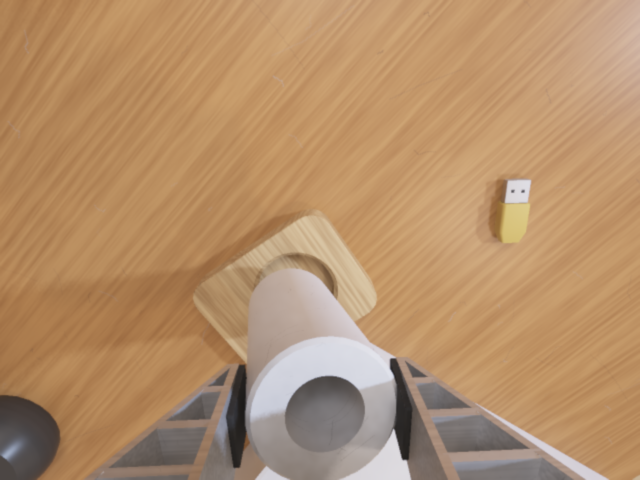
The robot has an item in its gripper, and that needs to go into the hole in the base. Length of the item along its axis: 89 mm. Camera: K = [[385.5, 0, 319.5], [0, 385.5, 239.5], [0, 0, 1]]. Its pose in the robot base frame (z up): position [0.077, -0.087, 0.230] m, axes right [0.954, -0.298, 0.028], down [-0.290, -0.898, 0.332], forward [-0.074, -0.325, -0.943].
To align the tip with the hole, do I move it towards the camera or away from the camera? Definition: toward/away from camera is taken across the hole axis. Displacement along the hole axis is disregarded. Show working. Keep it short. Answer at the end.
Tip at x=290, y=309, hole at x=296, y=291
Gap along the axis ≈ 20.9 mm
Pushed straight in, it lands at x=292, y=289
Its miss has a component of 1.8 px towards the camera
Scale that way ≈ 1.69 px/mm
Offset = 1.8 / 1.69 = 1.1 mm
Final answer: away
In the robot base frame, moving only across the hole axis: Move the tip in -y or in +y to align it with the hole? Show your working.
Move right ≈ 2.0 mm, along [0.92, -0.38, 0.00]
Move away from the camera ≈ 1.1 mm, along [-0.38, -0.92, 0.00]
y: 2.0 × -0.38 + 1.1 × -0.92 = -1.8 mm
Final answer: -y
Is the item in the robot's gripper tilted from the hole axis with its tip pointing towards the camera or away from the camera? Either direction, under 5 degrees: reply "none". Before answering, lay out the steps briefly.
If it were straight, the item would be seen about 30° from end-on
It's seen about 18° from end-on
Its rear end leans 30 - 18 = 12° towards the camera, so its tip points away from the camera
Final answer: away
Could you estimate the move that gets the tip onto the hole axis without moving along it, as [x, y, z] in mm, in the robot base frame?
[1.4, -1.8, 0.0]
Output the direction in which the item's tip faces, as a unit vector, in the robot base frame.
[-0.20, -0.16, -0.97]
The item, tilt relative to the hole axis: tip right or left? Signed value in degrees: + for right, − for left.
-7
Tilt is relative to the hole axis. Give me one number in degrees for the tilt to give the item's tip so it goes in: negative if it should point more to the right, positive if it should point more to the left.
-7°
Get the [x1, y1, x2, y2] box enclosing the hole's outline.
[257, 256, 334, 325]
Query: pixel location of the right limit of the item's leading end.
x=331, y=310
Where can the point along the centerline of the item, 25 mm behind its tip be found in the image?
x=296, y=327
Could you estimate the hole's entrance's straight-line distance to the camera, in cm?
20.7 cm
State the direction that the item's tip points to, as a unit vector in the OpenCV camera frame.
[-0.17, -0.12, 0.98]
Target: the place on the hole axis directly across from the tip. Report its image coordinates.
x=294, y=311
